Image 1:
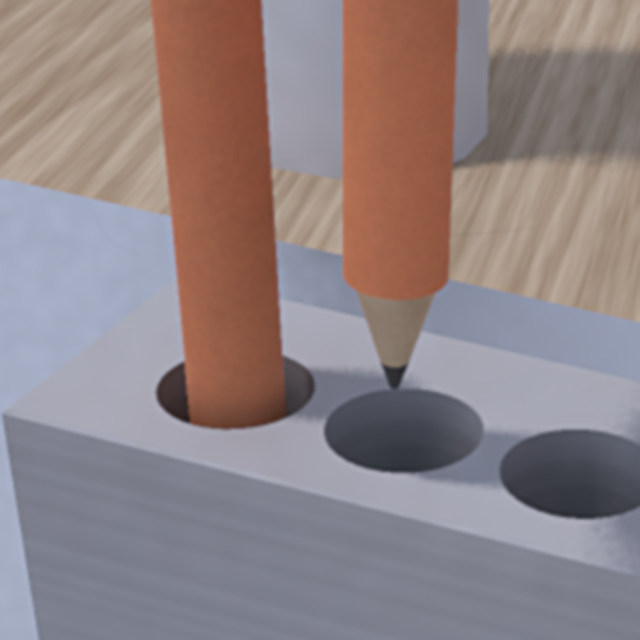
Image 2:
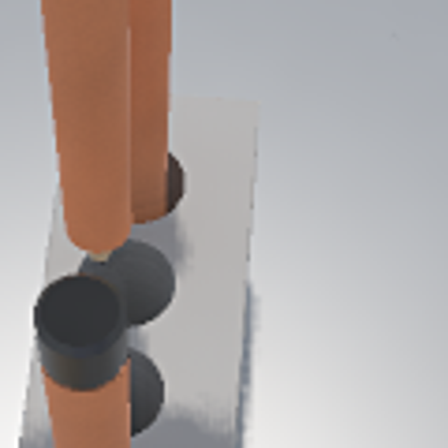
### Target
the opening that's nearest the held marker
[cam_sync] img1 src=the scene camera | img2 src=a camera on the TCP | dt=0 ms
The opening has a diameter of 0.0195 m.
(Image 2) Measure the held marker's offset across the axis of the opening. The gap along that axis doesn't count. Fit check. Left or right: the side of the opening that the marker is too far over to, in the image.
Left

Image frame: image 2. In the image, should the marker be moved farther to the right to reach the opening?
Yes

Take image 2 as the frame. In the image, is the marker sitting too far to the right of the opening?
No

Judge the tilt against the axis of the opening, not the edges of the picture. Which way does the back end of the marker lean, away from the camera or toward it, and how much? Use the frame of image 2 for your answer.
Toward the camera, 1.8 degrees.

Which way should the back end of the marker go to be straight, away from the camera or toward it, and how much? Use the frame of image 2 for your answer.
Away from the camera, 1.8 degrees.

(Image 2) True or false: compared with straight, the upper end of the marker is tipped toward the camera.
True
